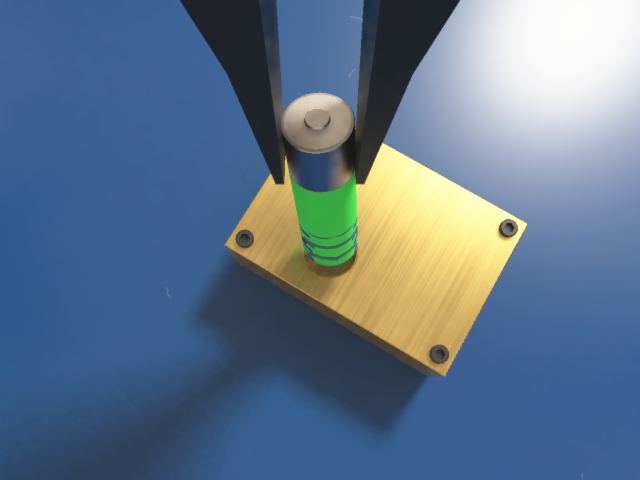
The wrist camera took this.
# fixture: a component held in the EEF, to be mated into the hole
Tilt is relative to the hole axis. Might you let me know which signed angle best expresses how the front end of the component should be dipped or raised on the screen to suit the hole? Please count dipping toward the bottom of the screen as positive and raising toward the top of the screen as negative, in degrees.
-15°

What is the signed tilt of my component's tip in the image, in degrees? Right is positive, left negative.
4°
